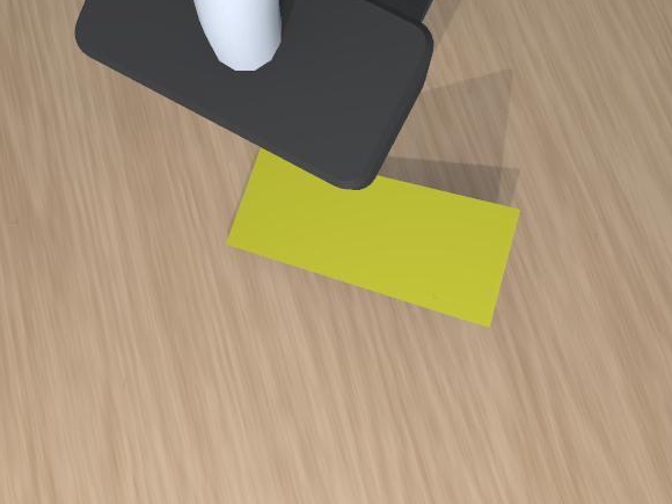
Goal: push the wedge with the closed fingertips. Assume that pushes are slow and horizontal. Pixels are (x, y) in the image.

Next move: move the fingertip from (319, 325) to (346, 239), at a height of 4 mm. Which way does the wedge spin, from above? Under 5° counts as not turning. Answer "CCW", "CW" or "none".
CW
